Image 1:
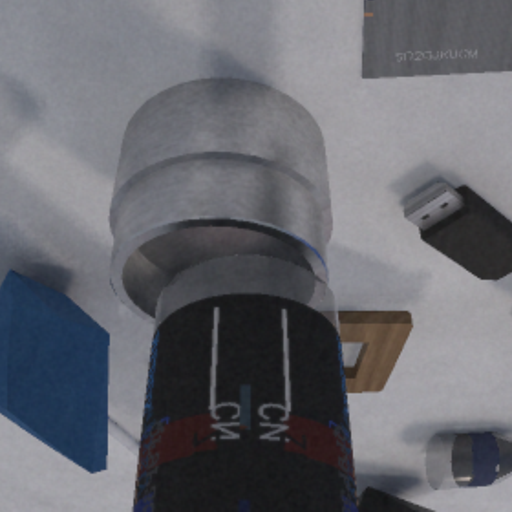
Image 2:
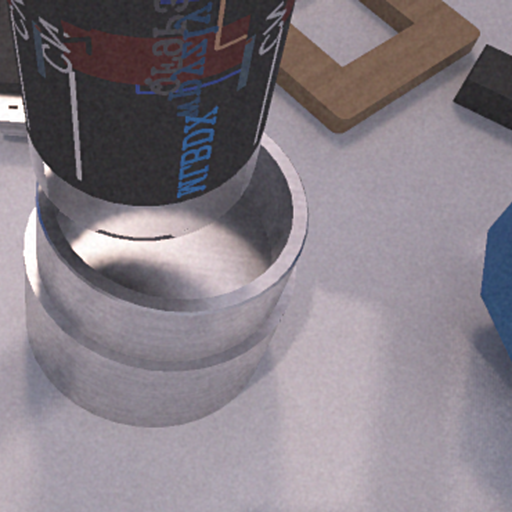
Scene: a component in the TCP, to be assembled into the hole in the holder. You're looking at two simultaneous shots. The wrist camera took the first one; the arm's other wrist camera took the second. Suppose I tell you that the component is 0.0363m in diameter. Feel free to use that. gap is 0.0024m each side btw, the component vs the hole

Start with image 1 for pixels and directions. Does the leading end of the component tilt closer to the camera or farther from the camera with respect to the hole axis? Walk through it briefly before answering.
If it were straight, the component would be seen about 58° from end-on
It's seen about 51° from end-on
Its tail end leans 58 - 51 = 7° closer to the camera, so its leading end points farther from the camera
=> Farther
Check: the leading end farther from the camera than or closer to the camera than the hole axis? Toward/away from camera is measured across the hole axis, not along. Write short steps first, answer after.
Image 1: leading end at (246, 308), hole at (218, 286)
Image 2: leading end at (143, 151), hole at (173, 196)
Let g be the gap along the axis, d the offset away from image 1's camera, and s the offset to the right in image 1
s ≈ 6.0 mm
In image 1 it looks 4.4 mm out along the axis: 0.83 g + 0.56 d - 0.01 s = 4.4
In image 2 it looks -6.5 mm across the axis (right is positive): 0.61 d - 0.79 s = -6.5
Solving: g = 7.3 mm, d = -2.9 mm
=> Closer
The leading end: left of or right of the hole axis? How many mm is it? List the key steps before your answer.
Leading end at (246, 308), hole at (218, 286)
Gap along the axis ≈ 7.4 mm
Pushed straight in, it lands at (247, 279)
Its miss has a component of 28.4 px right
Scale that way ≈ 4.76 px/mm
Offset = 28.4 / 4.76 = 6.0 mm
=> 6.0 mm right
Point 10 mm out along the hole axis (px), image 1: (217, 326)
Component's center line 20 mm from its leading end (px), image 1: (246, 391)
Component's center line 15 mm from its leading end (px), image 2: (145, 85)
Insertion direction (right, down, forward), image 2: [-0.08, 0.43, 0.90]
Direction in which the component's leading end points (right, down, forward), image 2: [0.01, 0.35, 0.94]
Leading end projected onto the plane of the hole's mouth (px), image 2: (138, 182)
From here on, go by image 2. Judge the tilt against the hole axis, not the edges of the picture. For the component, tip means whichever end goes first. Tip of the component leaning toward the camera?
No
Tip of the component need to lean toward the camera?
Yes
